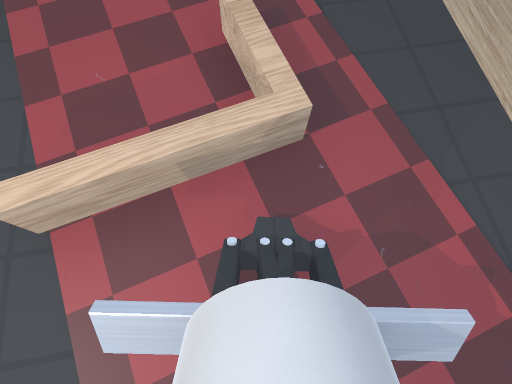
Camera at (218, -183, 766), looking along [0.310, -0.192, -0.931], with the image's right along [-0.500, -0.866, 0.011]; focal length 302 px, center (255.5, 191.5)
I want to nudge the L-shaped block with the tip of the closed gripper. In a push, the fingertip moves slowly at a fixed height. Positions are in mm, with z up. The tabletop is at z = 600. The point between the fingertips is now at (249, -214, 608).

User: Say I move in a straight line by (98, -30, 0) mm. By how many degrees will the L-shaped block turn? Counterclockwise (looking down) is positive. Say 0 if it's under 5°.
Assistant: 24
